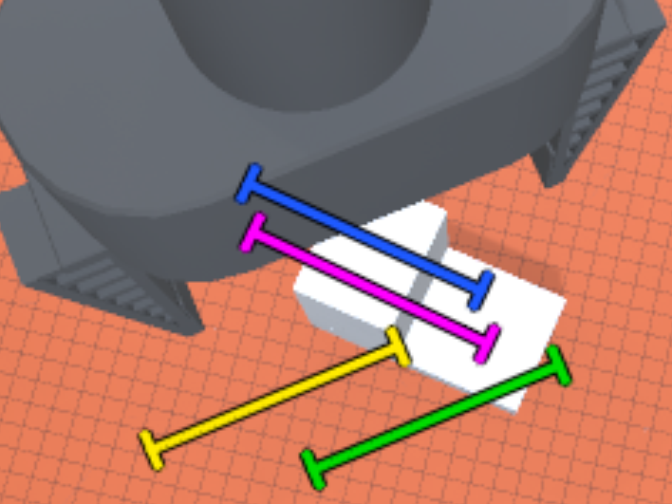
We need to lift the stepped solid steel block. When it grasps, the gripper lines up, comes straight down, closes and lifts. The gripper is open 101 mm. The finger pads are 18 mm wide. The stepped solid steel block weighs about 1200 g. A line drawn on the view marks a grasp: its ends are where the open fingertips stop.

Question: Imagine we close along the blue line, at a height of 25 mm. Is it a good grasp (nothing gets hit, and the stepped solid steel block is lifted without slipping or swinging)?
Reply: Yes
